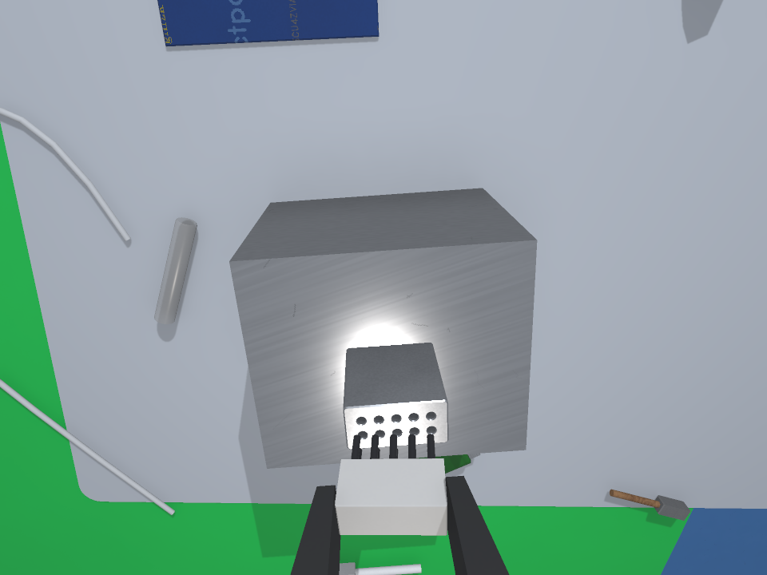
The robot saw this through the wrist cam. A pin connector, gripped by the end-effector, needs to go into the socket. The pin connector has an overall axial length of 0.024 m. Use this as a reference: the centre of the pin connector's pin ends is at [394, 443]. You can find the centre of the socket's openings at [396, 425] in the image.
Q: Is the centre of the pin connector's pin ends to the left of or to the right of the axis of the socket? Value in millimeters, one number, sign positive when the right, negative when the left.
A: -1.2

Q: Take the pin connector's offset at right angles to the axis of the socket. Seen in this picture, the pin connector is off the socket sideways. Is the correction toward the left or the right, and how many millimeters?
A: Toward the right, 1.2 mm

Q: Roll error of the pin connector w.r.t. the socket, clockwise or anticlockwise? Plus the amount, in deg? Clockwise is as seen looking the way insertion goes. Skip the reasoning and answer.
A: 0°

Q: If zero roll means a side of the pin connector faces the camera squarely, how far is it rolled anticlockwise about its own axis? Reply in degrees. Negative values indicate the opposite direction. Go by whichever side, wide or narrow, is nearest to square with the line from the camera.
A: 4

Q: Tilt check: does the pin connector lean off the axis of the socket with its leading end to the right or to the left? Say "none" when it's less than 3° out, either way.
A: right

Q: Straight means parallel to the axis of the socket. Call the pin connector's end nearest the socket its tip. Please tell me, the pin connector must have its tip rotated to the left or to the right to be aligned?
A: To the left.

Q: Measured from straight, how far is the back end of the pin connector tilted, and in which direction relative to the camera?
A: 7°, away from the camera

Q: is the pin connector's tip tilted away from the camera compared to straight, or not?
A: no

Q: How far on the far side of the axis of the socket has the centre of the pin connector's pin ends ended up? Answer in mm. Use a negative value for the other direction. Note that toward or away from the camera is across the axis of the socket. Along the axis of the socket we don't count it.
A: 0.1

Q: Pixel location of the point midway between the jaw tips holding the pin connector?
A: [391, 501]

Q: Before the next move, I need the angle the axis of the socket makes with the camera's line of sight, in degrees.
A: 38°

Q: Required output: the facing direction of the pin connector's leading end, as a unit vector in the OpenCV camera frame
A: [0.05, -0.49, 0.87]

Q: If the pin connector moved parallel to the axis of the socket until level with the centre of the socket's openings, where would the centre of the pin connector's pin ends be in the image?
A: [392, 426]

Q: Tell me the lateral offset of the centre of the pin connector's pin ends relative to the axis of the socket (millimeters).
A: 1.2 mm
